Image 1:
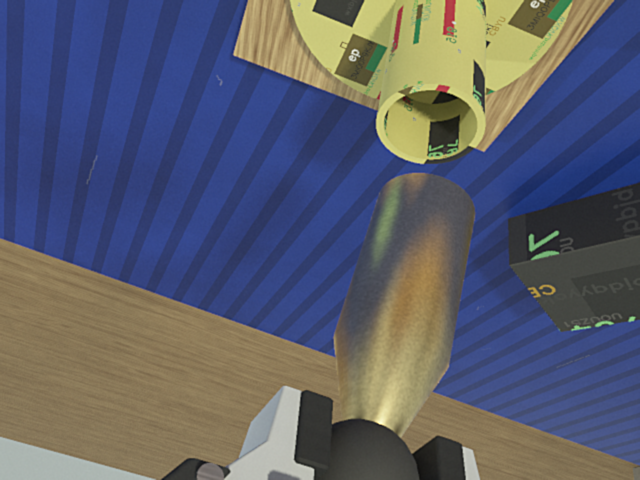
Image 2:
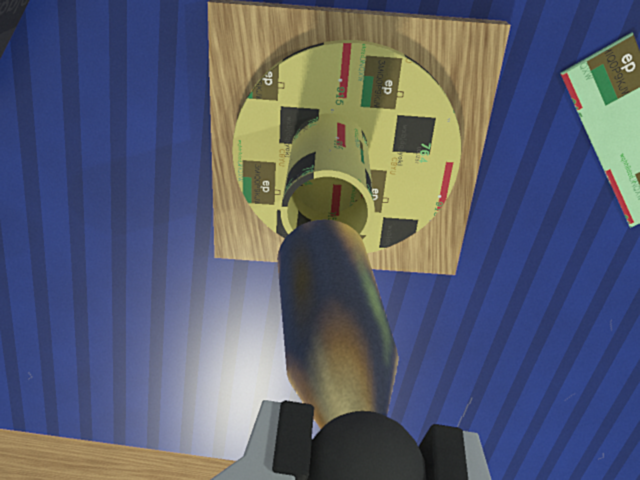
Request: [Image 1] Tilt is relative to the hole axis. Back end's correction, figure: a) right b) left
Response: a
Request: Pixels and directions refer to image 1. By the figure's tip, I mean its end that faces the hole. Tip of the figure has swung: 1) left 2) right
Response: 2
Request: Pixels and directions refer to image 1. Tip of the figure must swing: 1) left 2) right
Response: 1
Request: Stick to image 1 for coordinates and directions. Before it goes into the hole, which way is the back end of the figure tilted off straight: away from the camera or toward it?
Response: The back end is tilted 4° toward the camera.
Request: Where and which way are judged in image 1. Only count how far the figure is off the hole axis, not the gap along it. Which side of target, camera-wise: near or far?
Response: Far.
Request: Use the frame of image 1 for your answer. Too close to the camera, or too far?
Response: Too far.
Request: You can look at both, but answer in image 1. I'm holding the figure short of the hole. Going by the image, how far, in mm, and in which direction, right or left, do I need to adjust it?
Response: 0.8 mm, left
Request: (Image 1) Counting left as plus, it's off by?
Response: -0.8 mm
